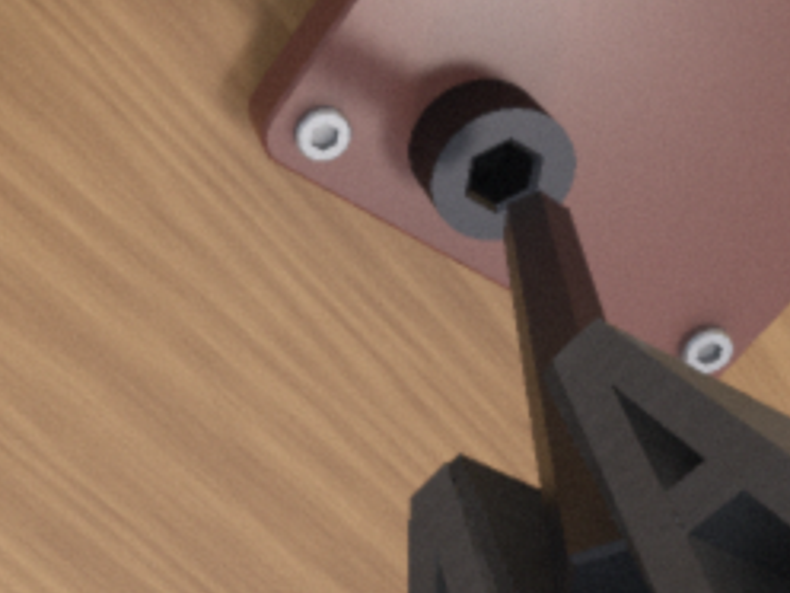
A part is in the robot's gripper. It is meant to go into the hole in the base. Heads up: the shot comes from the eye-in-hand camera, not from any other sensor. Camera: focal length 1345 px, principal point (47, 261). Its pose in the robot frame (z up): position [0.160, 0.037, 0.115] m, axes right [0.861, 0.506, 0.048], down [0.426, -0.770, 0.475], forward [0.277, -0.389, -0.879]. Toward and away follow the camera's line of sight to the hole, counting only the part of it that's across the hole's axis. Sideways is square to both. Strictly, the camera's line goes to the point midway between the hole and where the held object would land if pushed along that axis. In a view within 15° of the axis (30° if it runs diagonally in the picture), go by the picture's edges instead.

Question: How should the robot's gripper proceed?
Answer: Tilt the part's back end 6.5° to the right and 20.3° further from the camera, pivoting on its tip. Shift the part 1.6 mm further from the camera. Then guide it straight in.
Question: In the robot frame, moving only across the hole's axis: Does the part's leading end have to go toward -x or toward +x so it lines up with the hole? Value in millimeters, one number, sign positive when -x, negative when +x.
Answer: -1.6
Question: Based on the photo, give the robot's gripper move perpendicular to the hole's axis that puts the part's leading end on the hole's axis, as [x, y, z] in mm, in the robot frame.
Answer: [1.6, -0.1, 0.0]
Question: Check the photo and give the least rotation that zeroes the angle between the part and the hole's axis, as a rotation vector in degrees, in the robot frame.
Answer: [0, 21, 0]
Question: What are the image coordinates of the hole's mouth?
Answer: (503, 176)
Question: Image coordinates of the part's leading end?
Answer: (535, 221)
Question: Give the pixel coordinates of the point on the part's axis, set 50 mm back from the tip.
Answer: (590, 452)
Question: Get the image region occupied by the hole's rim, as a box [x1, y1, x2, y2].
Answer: [471, 146, 536, 206]
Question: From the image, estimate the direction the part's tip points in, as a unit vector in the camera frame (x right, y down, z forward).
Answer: [0.27, -0.29, 0.92]
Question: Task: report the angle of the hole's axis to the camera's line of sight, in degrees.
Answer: 32.5°
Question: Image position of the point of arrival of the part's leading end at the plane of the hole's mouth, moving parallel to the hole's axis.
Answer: (492, 168)
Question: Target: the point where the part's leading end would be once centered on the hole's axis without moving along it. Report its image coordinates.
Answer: (548, 230)
